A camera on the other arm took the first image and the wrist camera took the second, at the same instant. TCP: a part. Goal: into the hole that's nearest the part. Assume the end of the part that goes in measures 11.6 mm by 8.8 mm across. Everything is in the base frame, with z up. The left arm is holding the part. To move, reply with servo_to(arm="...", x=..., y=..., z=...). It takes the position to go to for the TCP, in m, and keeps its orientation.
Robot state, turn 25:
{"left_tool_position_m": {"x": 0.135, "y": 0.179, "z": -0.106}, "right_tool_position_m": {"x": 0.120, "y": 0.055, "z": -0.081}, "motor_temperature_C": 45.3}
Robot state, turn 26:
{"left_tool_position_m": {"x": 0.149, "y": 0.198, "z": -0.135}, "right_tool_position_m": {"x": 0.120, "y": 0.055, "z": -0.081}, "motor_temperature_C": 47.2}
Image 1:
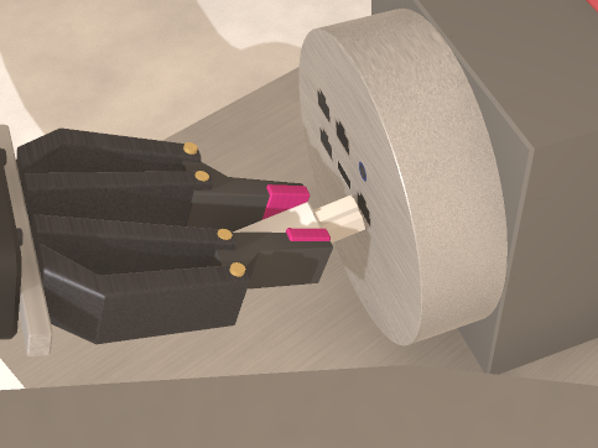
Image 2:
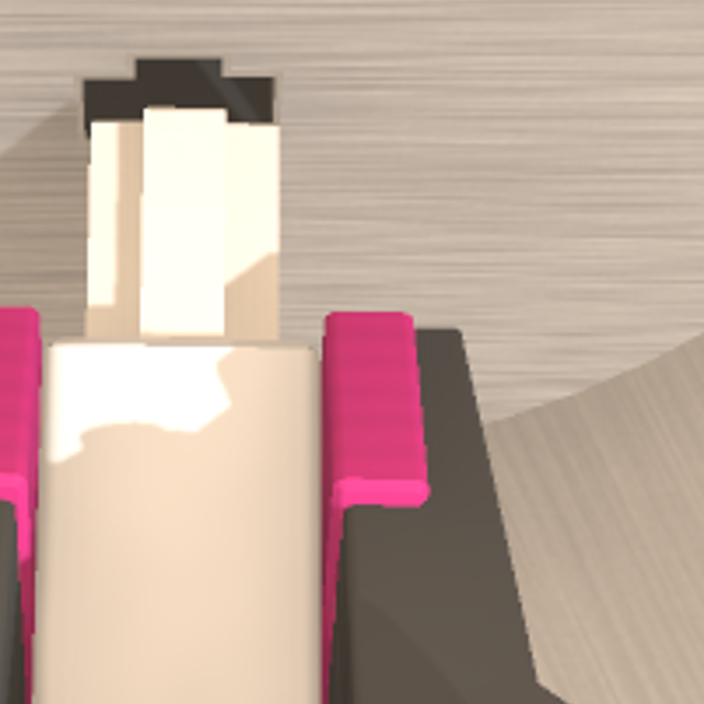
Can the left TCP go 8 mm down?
servo_to(arm="left", x=0.149, y=0.198, z=-0.143)
